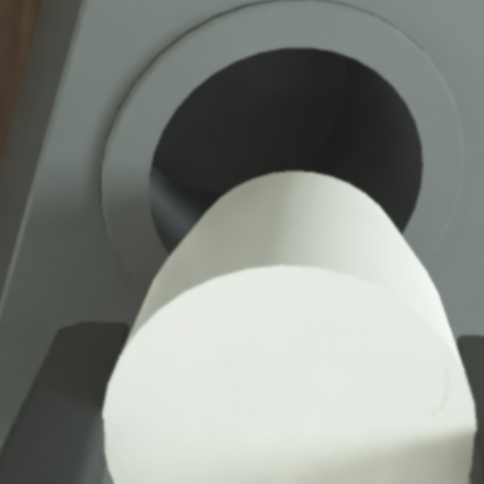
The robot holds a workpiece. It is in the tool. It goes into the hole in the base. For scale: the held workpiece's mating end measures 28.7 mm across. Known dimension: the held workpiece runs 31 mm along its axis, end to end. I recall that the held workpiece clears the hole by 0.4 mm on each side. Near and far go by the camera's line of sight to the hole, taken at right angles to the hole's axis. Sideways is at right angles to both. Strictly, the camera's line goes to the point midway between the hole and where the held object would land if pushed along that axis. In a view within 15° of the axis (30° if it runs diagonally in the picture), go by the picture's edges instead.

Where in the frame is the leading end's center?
[295, 275]

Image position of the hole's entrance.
[289, 181]

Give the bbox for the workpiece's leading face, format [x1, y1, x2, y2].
[186, 171, 406, 372]

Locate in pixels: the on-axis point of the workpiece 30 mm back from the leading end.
[289, 432]

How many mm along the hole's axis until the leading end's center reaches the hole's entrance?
3.1 mm

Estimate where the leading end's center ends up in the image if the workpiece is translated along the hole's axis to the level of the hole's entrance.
[289, 261]

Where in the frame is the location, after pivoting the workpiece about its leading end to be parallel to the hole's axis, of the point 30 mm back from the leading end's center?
[379, 442]

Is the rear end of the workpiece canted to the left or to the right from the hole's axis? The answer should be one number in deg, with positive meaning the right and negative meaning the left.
-12

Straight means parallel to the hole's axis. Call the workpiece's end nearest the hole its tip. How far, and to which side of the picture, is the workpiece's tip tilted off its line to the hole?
12° to the right

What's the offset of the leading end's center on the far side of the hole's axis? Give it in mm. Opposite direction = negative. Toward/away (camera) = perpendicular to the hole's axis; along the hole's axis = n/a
8.5

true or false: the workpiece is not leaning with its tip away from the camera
false

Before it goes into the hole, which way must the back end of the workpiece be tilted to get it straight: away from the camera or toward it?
The back end must be tilted 9° away from the camera.
